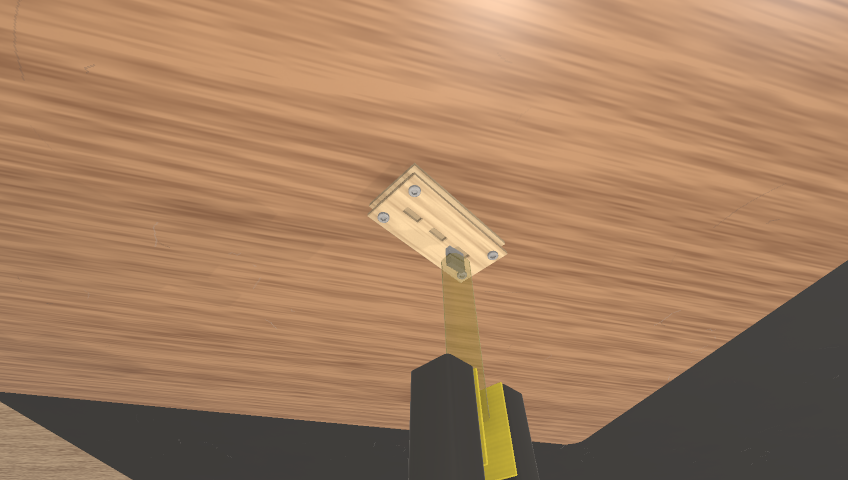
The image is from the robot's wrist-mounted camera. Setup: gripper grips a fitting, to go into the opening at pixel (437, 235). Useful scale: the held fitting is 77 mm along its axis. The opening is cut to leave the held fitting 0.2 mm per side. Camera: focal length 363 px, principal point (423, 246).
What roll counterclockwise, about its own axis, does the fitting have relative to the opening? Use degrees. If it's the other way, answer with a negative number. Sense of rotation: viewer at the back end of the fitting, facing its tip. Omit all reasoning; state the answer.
6
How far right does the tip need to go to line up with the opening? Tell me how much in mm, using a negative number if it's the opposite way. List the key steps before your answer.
Tip at (454, 251), opening at (437, 235)
Gap along the axis ≈ 9.3 mm
Pushed straight in, it lands at (453, 238)
Its miss has a component of 15.0 px right
Scale that way ≈ 2.03 px/mm
Offset = 15.0 / 2.03 = 7.4 mm
Final answer: -7.4
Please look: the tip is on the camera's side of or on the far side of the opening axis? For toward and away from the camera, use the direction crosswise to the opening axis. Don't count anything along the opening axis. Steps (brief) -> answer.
Tip at (454, 251), opening at (437, 235)
Gap along the axis ≈ 9.3 mm
Pushed straight in, it lands at (453, 238)
Its miss has a component of 3.8 px away from the camera
Scale that way ≈ 1.52 px/mm
Offset = 3.8 / 1.52 = 2.5 mm
Final answer: Far side
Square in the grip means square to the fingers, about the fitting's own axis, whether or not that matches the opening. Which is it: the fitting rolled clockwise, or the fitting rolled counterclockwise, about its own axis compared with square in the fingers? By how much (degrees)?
6° counterclockwise
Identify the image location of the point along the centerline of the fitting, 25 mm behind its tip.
(458, 291)
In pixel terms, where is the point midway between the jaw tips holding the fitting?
(468, 384)
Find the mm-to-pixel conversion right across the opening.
2.0
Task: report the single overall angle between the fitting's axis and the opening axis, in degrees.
0
